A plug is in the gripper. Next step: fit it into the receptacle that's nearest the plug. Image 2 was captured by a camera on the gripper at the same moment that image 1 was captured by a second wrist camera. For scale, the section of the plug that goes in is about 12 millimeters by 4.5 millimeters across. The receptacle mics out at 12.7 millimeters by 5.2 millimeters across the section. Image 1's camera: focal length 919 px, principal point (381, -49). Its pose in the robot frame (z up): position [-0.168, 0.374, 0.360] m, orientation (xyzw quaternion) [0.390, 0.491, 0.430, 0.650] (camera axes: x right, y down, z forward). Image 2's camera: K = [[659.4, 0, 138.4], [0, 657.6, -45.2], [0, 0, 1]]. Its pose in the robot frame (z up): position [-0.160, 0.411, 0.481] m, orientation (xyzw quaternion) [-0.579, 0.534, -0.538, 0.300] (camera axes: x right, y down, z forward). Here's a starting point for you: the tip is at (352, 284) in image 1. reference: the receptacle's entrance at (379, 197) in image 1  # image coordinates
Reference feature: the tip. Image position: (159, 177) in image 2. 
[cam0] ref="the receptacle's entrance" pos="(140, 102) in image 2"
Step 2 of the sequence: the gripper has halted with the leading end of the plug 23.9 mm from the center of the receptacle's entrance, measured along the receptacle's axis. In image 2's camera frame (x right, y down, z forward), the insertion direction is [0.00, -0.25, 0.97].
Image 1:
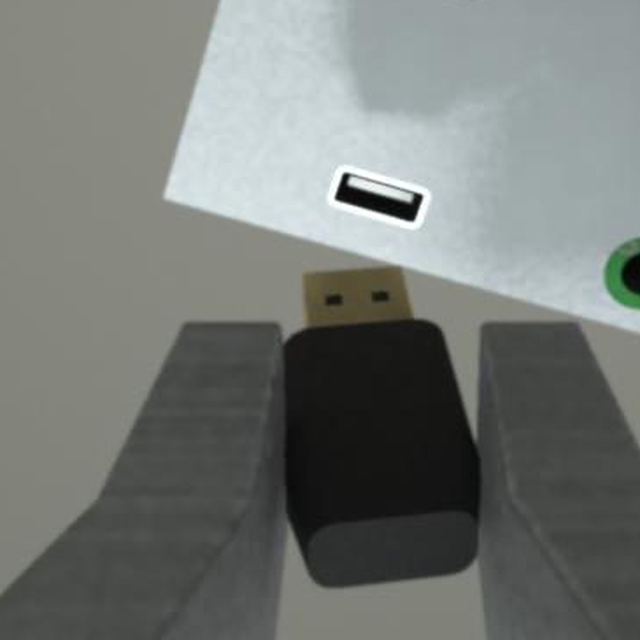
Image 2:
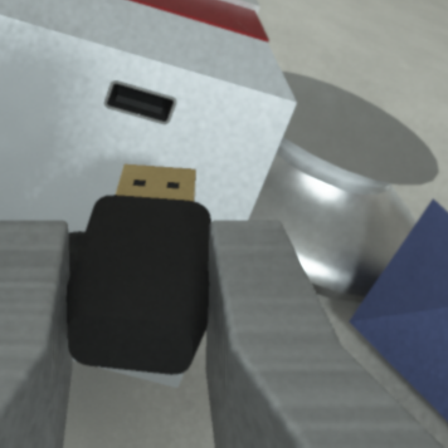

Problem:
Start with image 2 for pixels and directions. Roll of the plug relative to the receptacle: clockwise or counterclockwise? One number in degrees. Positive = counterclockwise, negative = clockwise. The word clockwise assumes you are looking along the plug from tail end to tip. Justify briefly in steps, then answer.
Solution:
Across its tip, its midline runs from (123, 175) to (196, 180)
Matched to the receptacle, that would run from (125, 165) to (194, 190)
So it's rolled about 18° counterclockwise
Answer: 18

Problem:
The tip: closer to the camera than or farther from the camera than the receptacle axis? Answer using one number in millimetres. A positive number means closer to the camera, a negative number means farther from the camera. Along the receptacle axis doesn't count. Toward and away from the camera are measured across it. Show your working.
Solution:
Image 2: tip at (159, 177), receptacle at (140, 102)
Image 1: tip at (352, 284), receptacle at (379, 197)
Let g be the gap along the axis, d the offset away from image 2's camera, and s the offset to the right in image 2
s ≈ 3.2 mm
In image 2 it looks 12.2 mm out along the axis: 0.46 g + 0.89 d - 0.02 s = 12.2
In image 1 it looks 10.0 mm out along the axis: 0.47 g - 0.88 d + 0.02 s = 10.0
Solving: g = 23.9 mm, d = 1.5 mm
Answer: -1.5

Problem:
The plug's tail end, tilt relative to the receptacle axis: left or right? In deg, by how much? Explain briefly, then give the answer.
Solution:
Tip at (159, 177)
30 mm back along its center line: (135, 309)
If it were straight, that would be at (166, 320)
The difference has a component of 30.1 px left
At about 8.25 px/mm, that's 30.1 / 8.25 = 3.6 mm
Its tail end leans asin(3.6 / 30) = 7° that way, so its tip points right
Answer: 7 deg left

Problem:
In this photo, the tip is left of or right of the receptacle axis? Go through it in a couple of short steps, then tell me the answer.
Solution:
Tip at (159, 177), receptacle at (140, 102)
Gap along the axis ≈ 23.9 mm
Pushed straight in, it lands at (156, 108)
Its miss has a component of 16.0 px right
Scale that way ≈ 5.0 px/mm
Offset = 16.0 / 5.0 = 3.2 mm
Answer: Right

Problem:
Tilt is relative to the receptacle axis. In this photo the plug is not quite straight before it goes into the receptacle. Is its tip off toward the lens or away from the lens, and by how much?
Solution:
Away from the lens, 3°

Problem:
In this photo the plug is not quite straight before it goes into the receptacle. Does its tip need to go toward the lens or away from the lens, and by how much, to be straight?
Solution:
Toward the lens, 3°
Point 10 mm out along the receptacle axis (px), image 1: (379, 233)
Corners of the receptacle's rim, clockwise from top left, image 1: (342, 169), (426, 193), (415, 224), (331, 201)
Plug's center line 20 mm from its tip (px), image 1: (372, 409)
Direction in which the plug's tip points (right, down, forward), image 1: [-0.13, -0.27, 0.95]
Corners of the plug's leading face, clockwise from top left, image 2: (123, 163), (196, 168), (195, 192), (123, 187)
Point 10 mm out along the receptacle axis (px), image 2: (140, 127)
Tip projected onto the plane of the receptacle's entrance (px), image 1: (356, 188)
